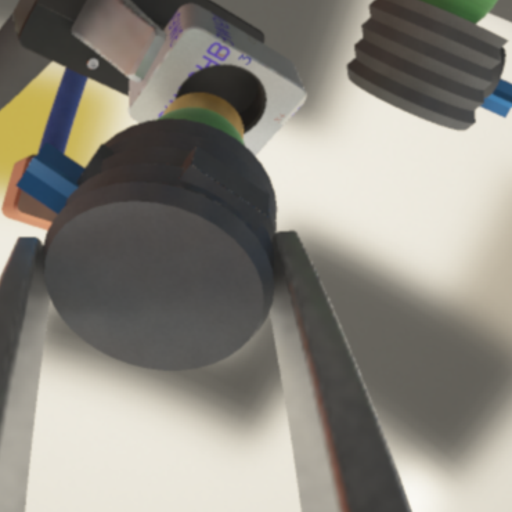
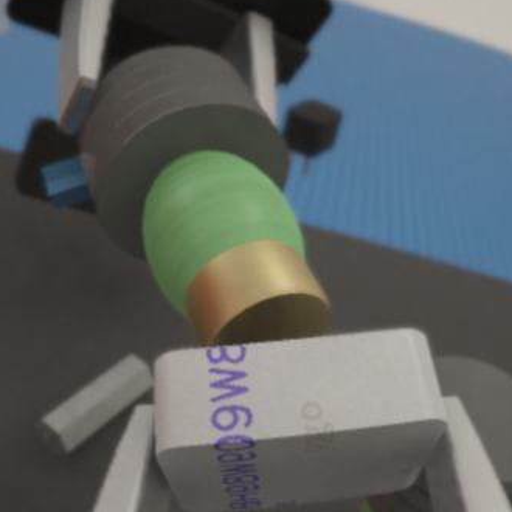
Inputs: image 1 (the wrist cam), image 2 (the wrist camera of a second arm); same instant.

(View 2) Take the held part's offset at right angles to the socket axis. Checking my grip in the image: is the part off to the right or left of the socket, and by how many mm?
Left, 2.8 mm
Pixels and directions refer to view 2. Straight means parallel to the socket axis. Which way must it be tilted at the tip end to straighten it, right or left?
left
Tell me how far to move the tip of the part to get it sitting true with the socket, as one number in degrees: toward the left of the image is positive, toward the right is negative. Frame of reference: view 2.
17°
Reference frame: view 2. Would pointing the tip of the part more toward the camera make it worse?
Yes
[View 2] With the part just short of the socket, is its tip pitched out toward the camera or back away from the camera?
Out toward the camera
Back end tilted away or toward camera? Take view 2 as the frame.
away
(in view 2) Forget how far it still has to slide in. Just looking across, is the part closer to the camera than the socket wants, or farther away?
closer
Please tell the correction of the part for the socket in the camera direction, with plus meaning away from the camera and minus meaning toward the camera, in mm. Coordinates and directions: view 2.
+6.7 mm
